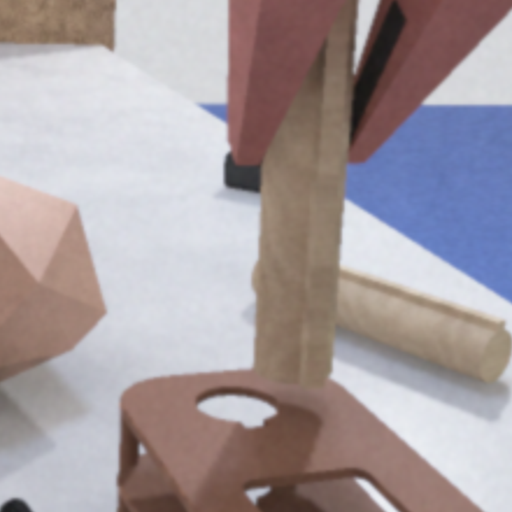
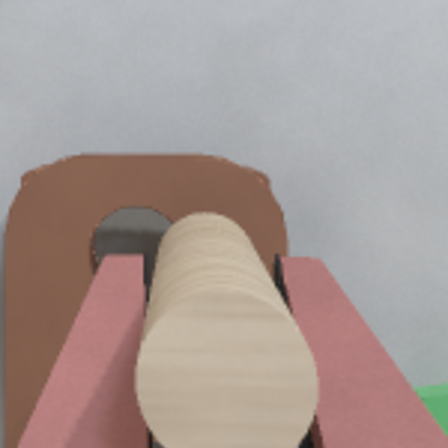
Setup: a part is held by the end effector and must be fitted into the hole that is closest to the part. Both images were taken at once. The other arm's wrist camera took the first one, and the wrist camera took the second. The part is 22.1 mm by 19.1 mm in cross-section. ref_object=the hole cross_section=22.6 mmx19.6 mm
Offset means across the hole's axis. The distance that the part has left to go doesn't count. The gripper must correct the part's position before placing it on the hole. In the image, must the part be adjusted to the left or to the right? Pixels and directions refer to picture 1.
To the left
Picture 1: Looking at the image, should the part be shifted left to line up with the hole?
Yes
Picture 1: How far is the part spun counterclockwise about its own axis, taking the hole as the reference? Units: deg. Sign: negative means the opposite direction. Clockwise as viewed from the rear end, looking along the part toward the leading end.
0
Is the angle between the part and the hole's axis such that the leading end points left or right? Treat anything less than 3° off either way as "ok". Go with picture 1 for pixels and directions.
ok
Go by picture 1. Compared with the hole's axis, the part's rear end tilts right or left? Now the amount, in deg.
left, 2°
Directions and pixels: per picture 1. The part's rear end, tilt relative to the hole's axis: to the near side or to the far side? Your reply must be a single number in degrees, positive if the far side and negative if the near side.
-1
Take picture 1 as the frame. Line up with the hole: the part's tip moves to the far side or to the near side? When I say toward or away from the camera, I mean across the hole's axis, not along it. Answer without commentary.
near side
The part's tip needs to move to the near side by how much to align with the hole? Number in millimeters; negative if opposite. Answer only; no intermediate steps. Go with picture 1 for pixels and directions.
5.5
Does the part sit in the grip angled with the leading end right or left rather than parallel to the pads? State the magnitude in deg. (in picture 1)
right, 2°
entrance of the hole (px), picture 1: (237, 403)
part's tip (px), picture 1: (292, 368)
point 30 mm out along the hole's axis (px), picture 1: (246, 283)
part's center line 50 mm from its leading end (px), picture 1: (304, 163)
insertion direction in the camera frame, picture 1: [-0.07, 0.93, 0.36]
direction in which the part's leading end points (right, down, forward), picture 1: [-0.04, 0.93, 0.38]
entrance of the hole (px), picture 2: (136, 255)
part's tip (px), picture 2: (206, 261)
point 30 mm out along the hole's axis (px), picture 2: (135, 274)
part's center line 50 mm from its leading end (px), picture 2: (212, 301)
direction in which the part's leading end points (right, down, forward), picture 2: [0.15, 0.08, 0.99]
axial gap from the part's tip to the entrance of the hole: 7.8 mm
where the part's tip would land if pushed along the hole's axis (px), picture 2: (204, 256)
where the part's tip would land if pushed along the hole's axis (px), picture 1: (289, 398)
